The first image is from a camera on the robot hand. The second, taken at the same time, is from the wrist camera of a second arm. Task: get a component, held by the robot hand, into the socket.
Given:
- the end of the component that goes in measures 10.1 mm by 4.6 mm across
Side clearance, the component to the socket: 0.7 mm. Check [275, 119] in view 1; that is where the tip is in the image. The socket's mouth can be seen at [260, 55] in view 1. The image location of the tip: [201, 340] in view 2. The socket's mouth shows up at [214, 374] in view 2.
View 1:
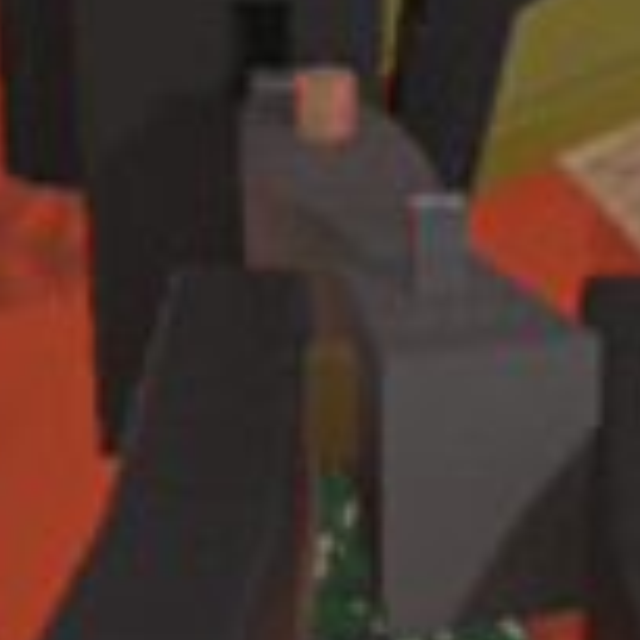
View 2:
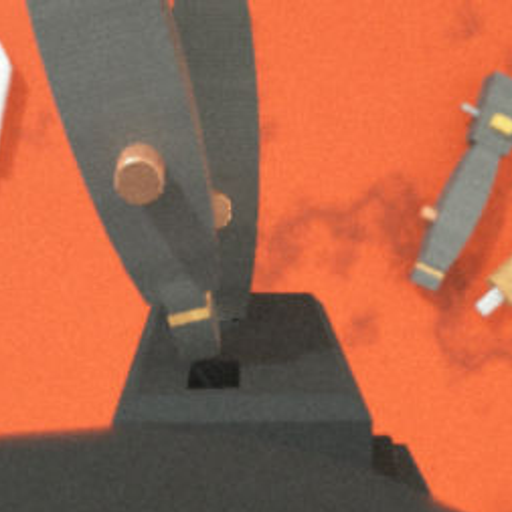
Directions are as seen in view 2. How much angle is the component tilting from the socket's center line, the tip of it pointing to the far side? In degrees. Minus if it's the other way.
13

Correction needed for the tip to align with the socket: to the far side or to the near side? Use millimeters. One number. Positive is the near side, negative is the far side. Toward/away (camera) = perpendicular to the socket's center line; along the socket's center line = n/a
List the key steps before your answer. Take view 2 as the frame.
View 2: tip at [201, 340], socket at [214, 374]
View 1: tip at [275, 119], socket at [260, 55]
Let g be the gap along the axis, d the offset away from view 2's camera, and s the offset to the right in view 2
s ≈ -1.4 mm
In view 2 it looks 4.1 mm out along the axis: 0.96 g + 0.27 d = 4.1
In view 1 it looks 5.7 mm out along the axis: 0.51 g + 0.85 d + 0.12 s = 5.7
Solving: g = 2.8 mm, d = 5.2 mm
So: 5.2

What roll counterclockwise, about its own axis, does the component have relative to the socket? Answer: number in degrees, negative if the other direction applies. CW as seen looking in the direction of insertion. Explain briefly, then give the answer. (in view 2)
Across its tip, its midline runs from [184, 344] to [219, 336]
Matched to the socket, that would run from [184, 344] to [219, 336]
So it's rolled about 0°
So: 0

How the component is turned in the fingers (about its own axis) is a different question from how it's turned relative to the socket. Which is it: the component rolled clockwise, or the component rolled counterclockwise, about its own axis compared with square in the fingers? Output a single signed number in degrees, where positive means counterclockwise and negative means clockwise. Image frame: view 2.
2

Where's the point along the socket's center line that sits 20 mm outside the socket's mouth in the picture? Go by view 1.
[245, 174]

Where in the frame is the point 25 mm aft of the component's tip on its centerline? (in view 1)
[329, 213]

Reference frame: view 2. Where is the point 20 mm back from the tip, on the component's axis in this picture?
[153, 181]

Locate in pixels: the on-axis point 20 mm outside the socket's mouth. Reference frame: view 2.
[210, 197]

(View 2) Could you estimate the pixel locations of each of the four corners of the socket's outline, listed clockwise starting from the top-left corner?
[190, 361], [239, 361], [240, 388], [186, 388]

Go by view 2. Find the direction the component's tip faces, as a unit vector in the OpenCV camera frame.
[0.22, 0.78, 0.58]

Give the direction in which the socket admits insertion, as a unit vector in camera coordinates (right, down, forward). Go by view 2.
[0.00, 0.92, 0.38]

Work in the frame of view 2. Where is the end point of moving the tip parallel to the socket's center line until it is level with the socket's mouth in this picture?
[202, 362]

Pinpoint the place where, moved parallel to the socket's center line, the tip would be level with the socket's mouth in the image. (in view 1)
[277, 103]
